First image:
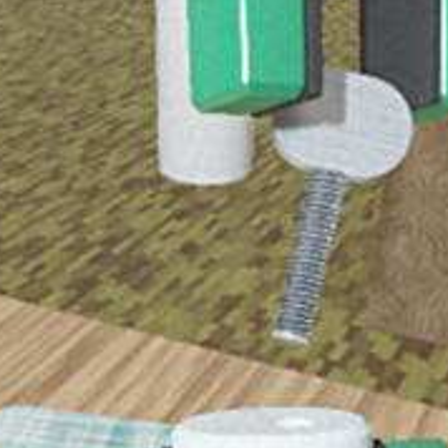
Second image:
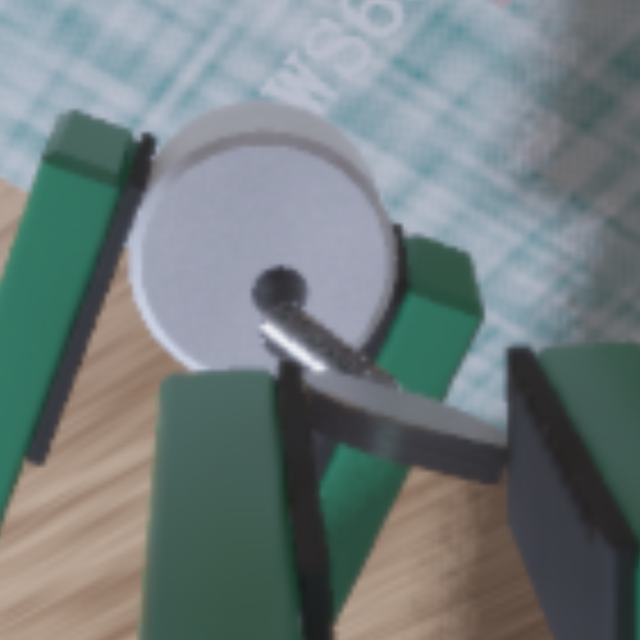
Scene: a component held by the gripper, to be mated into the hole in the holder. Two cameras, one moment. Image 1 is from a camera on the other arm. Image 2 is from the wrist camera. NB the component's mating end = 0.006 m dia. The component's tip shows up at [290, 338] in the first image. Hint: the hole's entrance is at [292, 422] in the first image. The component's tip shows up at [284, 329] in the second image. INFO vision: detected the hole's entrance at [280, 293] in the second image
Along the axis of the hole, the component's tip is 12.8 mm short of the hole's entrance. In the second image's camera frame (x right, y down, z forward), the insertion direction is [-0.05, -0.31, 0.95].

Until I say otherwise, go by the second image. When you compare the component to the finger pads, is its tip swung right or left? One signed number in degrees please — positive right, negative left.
-17
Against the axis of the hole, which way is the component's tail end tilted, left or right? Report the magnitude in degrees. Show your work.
Tip at [284, 329]
30 mm back along its center line: [394, 417]
If it were straight, that would be at [297, 433]
The difference has a component of 98.5 px right
At about 11.03 px/mm, that's 98.5 / 11.03 = 8.9 mm
Its tail end leans asin(8.9 / 30) = 17° that way, so its tip points left
Answer: right, 17°
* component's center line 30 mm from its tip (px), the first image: [336, 141]
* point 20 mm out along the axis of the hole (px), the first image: [289, 289]
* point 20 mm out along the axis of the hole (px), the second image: [287, 349]
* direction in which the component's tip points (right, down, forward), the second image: [-0.35, -0.26, 0.90]
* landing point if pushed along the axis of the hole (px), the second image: [279, 295]
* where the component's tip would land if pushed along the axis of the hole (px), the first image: [292, 422]
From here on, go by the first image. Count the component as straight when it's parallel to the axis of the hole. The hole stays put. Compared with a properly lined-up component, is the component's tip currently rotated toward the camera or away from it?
The tip is rotated 10° toward the camera.
